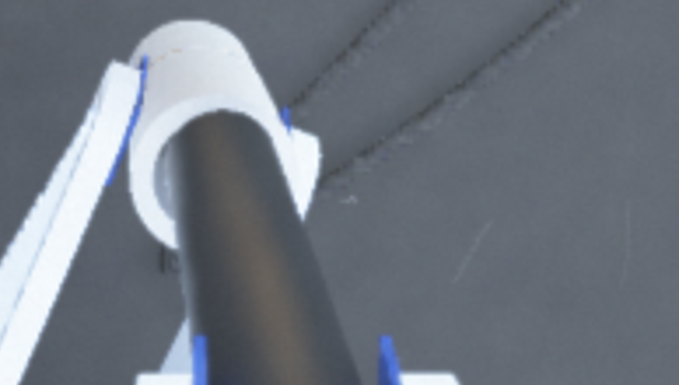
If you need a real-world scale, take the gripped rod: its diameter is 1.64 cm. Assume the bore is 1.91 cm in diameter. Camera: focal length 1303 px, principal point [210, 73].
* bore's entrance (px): [215, 177]
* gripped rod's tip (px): [221, 162]
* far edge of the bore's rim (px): [231, 234]
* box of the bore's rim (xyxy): [152, 116, 277, 237]
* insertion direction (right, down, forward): [-0.07, -0.21, 0.97]
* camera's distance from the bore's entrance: 19.8 cm
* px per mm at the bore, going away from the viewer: 6.3
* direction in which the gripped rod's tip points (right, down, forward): [-0.09, -0.33, 0.94]
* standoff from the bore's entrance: 7.5 mm
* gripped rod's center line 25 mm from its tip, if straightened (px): [237, 217]
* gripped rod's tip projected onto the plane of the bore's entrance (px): [217, 148]
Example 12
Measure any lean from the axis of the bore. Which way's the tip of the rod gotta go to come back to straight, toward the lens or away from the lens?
Away
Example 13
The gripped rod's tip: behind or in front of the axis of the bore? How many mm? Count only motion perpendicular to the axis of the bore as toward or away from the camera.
in front, 4.3 mm
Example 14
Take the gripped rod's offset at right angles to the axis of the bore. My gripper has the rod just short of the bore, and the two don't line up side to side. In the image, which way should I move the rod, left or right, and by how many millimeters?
Left, 1.5 mm
